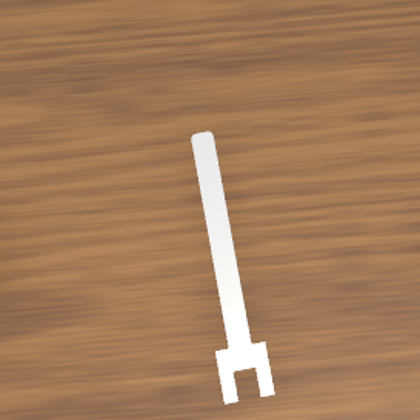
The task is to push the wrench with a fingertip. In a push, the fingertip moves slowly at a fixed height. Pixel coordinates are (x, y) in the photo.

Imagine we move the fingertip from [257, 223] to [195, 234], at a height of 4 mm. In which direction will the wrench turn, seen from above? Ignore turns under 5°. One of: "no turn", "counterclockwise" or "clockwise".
counterclockwise
